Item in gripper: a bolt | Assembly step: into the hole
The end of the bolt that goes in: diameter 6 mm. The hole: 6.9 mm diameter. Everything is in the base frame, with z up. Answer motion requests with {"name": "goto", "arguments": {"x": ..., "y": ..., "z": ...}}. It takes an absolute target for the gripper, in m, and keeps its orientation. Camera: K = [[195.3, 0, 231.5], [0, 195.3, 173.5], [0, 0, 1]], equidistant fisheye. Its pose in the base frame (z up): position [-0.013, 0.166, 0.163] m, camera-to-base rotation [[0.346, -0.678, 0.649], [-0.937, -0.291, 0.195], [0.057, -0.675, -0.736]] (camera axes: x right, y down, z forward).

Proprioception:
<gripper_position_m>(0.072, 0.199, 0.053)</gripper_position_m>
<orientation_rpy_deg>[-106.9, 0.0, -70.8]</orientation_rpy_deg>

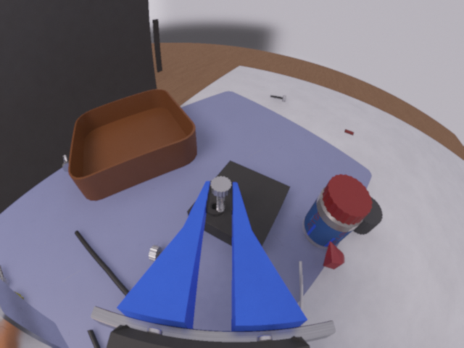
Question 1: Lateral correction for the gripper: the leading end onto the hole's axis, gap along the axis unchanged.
{"name": "goto", "arguments": {"x": 0.076, "y": 0.205, "z": 0.053}}
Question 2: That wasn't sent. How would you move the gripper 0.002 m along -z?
{"name": "goto", "arguments": {"x": 0.072, "y": 0.199, "z": 0.051}}
